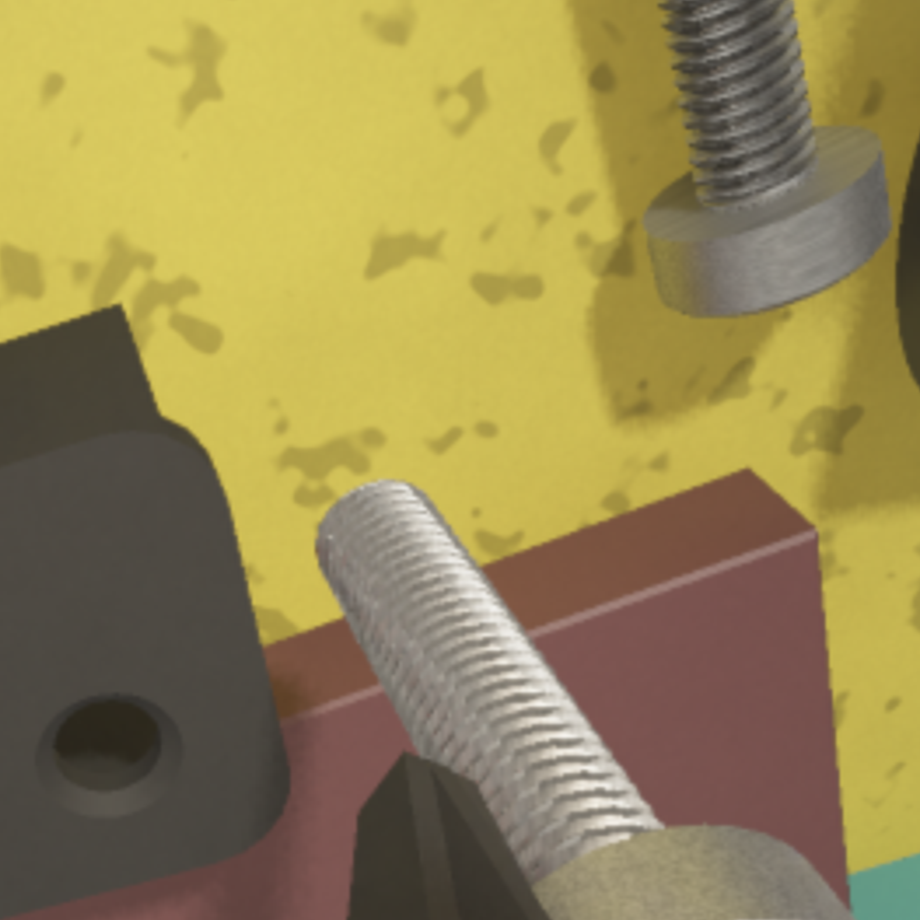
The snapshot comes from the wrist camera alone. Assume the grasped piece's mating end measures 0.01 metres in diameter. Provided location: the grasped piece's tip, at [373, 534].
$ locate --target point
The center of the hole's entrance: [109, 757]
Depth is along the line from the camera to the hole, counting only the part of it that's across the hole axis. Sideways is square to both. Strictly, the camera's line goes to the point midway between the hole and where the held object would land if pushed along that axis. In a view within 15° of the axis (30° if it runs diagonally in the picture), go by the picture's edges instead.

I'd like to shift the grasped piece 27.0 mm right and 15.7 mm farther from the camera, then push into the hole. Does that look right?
No. That move goes the wrong way. Tilt the grasped piece's rear end 2° closer to the camera, pivoting on its tip. Shift the grasped piece 27.0 mm left and 15.7 mm farther from the camera. Then guide it straight in.

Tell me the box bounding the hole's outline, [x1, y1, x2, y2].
[55, 710, 164, 802]

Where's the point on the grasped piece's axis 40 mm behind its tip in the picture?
[560, 834]

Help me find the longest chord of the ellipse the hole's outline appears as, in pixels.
110 px

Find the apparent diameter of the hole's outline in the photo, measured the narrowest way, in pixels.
91 px

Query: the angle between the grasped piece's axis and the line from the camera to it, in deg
32°

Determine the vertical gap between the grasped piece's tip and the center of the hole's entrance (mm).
5.6 mm

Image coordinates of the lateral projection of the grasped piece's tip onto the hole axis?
[115, 791]

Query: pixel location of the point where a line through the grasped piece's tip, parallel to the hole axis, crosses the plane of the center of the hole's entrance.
[357, 505]

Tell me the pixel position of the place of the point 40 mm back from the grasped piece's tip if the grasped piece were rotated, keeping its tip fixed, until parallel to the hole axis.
[536, 823]
